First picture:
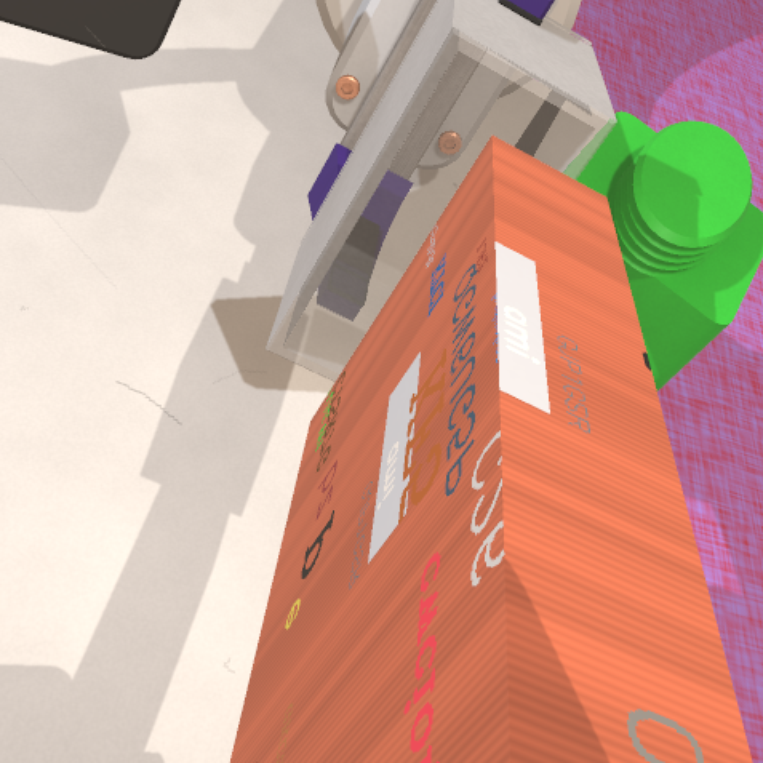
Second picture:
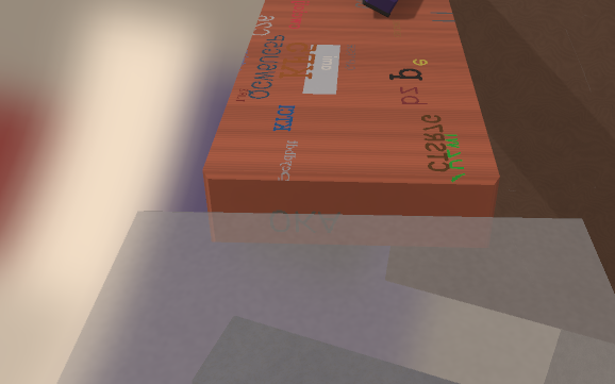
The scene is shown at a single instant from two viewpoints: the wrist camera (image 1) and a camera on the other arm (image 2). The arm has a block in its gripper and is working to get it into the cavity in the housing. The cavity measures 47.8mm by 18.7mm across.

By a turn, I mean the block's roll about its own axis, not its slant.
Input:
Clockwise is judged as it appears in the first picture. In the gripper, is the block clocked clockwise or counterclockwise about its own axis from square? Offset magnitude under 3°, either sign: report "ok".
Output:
Clockwise
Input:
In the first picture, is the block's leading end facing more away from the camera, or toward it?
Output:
Away
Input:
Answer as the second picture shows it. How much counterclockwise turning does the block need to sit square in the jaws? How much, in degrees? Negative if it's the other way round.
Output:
-28
